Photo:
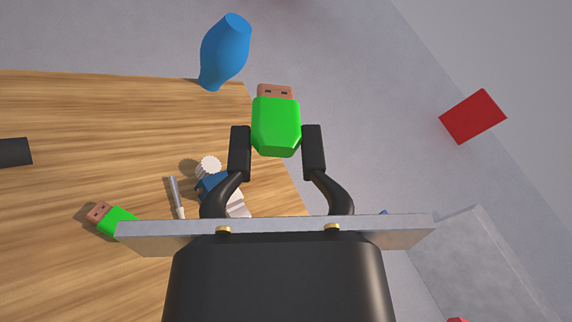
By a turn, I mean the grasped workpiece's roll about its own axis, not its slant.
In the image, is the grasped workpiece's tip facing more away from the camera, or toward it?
Away
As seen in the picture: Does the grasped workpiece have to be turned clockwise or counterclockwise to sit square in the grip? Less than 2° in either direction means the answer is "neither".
Counterclockwise
